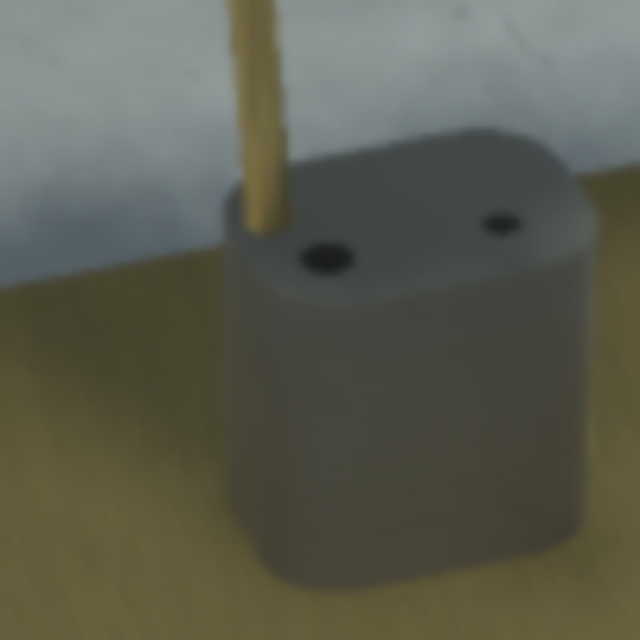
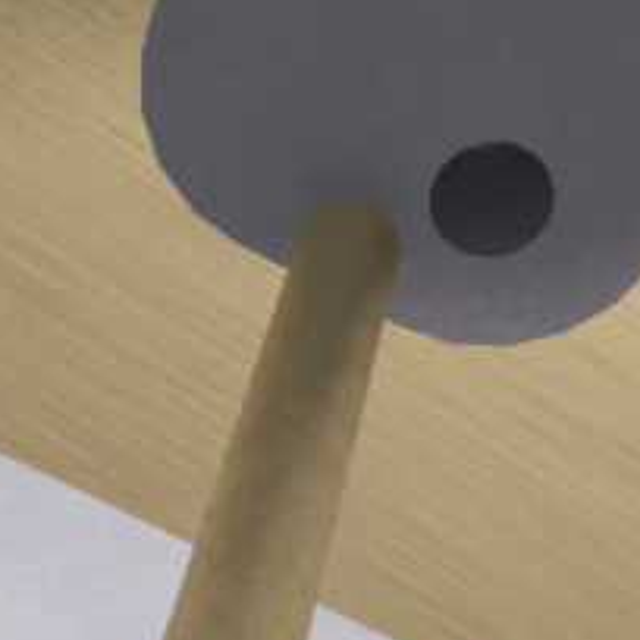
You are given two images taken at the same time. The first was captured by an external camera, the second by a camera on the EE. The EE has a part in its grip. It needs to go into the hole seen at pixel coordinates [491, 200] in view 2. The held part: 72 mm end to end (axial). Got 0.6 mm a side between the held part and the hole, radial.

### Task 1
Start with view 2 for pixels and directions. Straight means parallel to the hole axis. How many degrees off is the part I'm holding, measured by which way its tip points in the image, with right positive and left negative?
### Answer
6.1°
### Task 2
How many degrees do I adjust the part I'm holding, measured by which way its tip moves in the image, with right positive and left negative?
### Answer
-6.1°
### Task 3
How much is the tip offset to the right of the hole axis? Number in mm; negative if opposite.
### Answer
-8.2
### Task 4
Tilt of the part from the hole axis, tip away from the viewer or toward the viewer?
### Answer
away
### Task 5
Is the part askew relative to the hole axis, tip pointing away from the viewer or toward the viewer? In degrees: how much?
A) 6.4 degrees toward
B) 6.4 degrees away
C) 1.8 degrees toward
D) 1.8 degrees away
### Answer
D
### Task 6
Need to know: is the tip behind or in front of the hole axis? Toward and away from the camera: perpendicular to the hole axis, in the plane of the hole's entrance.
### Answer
behind
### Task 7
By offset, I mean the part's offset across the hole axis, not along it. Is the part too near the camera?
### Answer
No
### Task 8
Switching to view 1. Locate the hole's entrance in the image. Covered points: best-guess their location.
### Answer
(327, 258)
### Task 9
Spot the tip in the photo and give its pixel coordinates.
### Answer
(270, 226)
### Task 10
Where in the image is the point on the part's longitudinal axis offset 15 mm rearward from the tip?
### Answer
(261, 121)
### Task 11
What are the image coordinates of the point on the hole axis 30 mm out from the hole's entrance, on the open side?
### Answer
(326, 56)
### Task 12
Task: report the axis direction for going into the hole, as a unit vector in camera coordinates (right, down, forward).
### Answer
[0.06, 0.79, 0.61]
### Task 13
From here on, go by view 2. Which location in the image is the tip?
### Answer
(350, 241)
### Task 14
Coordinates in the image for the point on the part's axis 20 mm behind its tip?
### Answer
(303, 404)
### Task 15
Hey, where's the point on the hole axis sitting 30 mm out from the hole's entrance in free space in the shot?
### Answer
(518, 470)
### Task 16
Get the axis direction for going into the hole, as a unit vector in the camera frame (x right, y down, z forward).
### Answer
[0.10, -0.61, 0.79]
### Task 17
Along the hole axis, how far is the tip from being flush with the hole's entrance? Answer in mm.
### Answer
2.0 mm
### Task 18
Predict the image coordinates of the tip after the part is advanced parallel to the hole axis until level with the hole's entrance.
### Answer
(351, 226)
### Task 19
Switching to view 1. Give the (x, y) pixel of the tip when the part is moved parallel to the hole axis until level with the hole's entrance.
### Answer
(270, 240)
